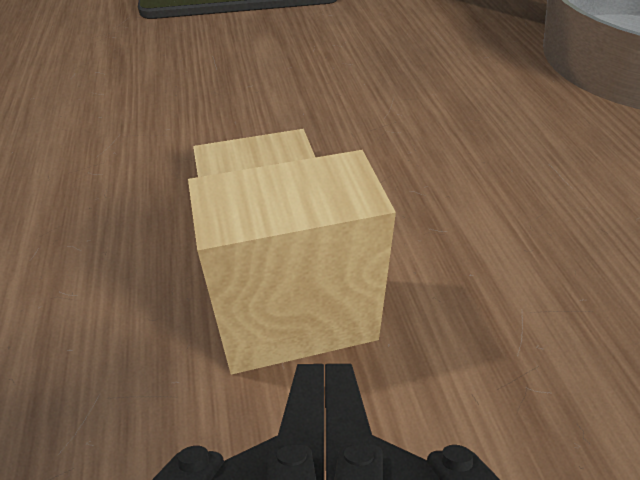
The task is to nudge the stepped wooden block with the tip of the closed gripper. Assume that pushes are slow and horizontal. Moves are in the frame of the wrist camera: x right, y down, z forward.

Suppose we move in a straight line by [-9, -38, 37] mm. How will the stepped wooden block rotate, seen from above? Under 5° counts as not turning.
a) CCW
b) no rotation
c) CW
b

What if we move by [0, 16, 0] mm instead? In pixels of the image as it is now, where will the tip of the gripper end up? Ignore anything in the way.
[324, 458]
